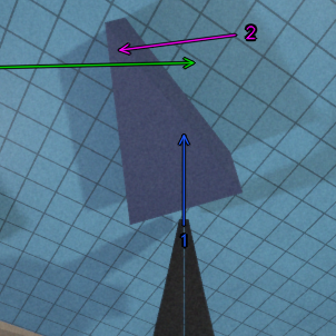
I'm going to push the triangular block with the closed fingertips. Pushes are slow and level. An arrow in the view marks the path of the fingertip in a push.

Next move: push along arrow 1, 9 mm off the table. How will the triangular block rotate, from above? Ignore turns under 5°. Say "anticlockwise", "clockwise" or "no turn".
anticlockwise
